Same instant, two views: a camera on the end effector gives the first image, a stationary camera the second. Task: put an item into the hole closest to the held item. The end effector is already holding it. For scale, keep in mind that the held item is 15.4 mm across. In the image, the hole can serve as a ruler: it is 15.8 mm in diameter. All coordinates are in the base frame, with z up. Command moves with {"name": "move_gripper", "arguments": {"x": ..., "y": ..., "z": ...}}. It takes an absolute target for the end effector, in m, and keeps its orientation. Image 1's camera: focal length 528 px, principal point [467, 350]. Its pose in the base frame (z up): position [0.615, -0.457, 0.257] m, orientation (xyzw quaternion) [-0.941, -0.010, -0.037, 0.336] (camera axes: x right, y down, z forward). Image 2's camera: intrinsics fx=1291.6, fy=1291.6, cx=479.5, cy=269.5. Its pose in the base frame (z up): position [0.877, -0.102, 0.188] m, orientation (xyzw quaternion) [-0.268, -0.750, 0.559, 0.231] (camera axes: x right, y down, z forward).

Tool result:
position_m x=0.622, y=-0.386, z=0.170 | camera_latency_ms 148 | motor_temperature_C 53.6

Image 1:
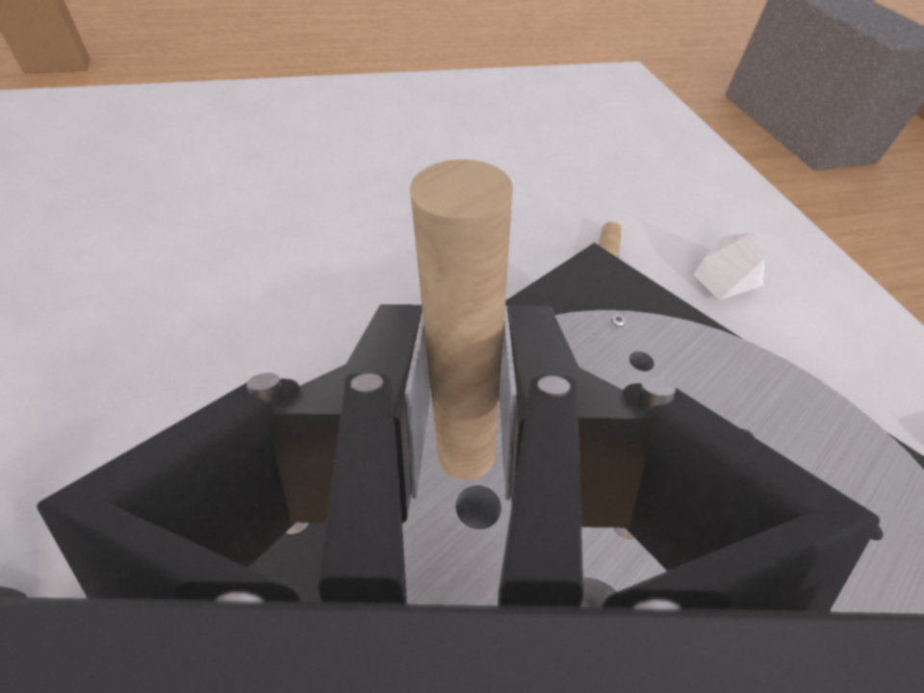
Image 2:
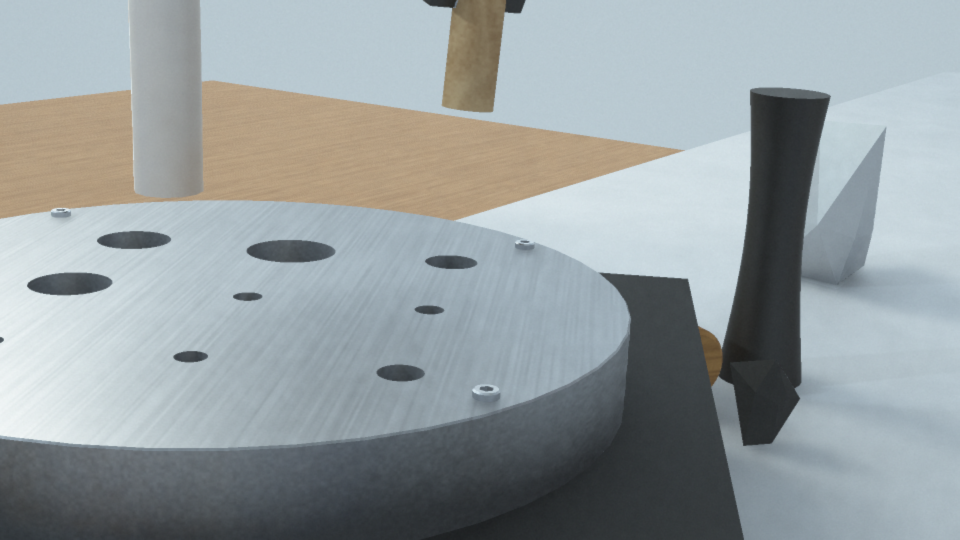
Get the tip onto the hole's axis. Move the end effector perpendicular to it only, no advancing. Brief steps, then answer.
Now at x=0.622, y=-0.386, z=0.170
Move by x=0.008, y=0.004, z=0.000
x: 0.622 + 0.008 = 0.630
y: -0.386 + 0.004 = -0.382
z: 0.170 + 0.000 = 0.170
Final answer: {"name": "move_gripper", "arguments": {"x": 0.630, "y": -0.382, "z": 0.170}}
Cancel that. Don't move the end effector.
{"name": "move_gripper", "arguments": {"x": 0.622, "y": -0.386, "z": 0.170}}
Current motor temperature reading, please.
53.6 C
